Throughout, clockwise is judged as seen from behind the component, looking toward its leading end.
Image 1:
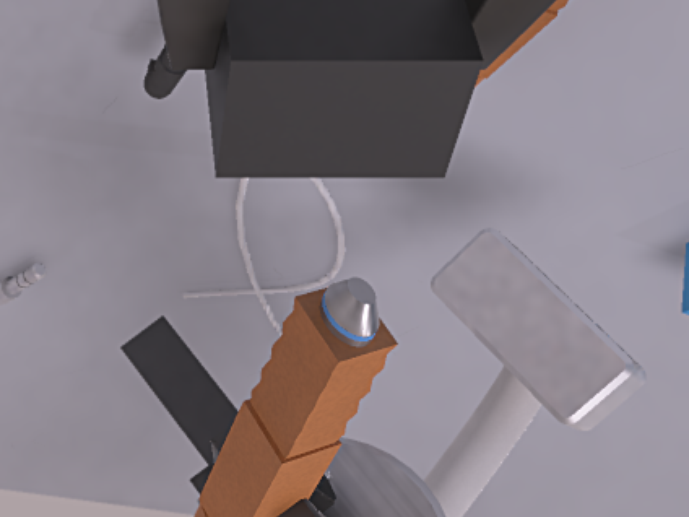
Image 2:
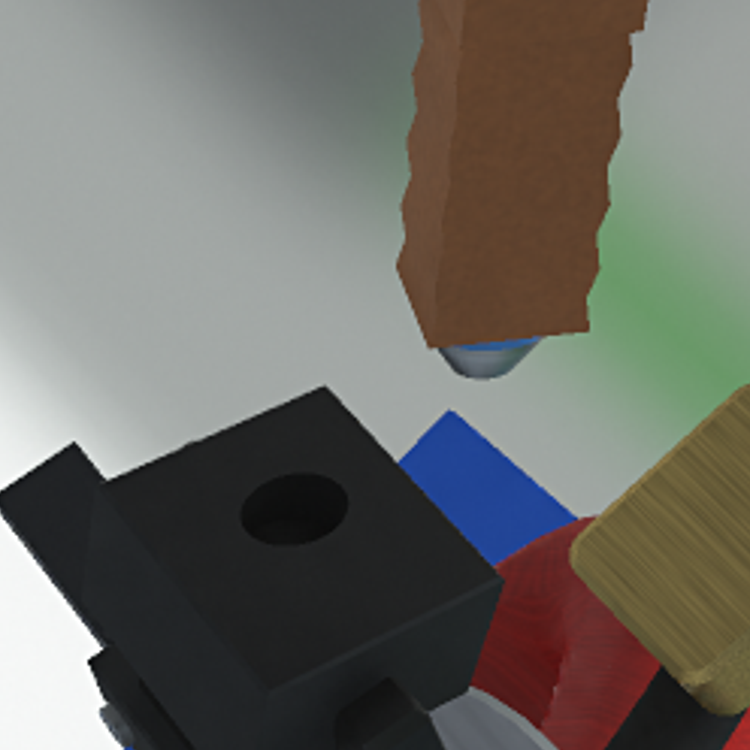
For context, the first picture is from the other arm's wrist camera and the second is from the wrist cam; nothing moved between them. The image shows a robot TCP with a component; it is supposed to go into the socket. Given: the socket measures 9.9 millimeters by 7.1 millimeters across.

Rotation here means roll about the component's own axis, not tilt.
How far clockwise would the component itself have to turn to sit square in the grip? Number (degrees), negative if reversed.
7
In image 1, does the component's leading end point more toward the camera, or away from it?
Toward
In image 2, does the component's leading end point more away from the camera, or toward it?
Away
